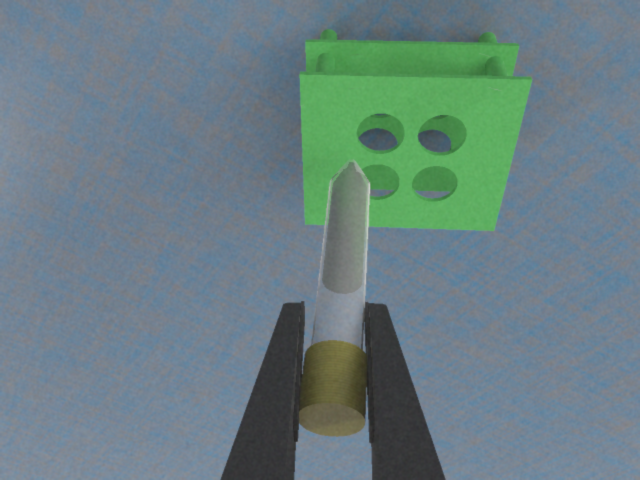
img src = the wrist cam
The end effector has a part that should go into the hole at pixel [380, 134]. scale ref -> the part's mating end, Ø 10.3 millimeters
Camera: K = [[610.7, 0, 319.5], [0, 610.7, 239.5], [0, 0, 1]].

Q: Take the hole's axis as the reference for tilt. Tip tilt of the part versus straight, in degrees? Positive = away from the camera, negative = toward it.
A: -2°
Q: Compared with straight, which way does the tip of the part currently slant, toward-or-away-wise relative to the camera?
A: Toward the camera
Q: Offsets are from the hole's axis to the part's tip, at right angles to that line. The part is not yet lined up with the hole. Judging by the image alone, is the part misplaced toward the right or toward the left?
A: Toward the left
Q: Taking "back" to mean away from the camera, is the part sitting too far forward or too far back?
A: too far back
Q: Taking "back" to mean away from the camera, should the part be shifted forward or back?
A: forward
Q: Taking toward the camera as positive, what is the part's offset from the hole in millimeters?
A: -5.0 mm
